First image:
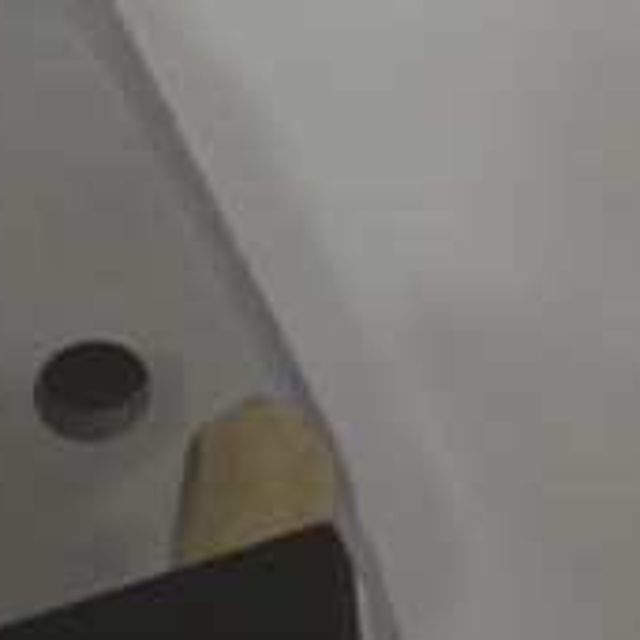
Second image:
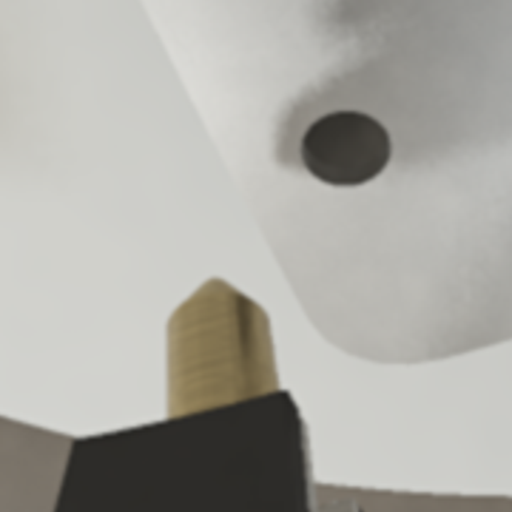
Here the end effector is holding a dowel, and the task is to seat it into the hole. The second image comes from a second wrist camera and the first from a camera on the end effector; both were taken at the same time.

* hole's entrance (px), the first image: [93, 392]
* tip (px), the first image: [262, 409]
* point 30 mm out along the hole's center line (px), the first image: [86, 620]
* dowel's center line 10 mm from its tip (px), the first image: [256, 488]
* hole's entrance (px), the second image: [346, 150]
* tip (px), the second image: [215, 287]
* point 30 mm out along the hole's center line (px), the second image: [348, 287]
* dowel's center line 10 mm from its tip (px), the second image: [219, 339]
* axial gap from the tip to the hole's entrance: 19.5 mm
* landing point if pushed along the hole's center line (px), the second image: [232, 203]
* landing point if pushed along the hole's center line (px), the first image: [238, 293]
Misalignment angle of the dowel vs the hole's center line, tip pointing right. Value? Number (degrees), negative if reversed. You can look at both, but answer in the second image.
-11
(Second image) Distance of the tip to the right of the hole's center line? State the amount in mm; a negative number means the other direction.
-16.8
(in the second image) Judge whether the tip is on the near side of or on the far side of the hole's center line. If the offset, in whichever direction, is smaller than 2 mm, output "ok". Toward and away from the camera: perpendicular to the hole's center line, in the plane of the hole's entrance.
far side
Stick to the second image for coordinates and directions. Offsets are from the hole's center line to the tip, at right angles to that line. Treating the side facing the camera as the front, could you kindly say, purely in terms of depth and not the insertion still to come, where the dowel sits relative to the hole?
Behind it
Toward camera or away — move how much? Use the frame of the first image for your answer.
10.7 mm away from the camera.
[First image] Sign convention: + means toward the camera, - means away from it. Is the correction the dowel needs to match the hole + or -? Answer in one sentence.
The correction is -.
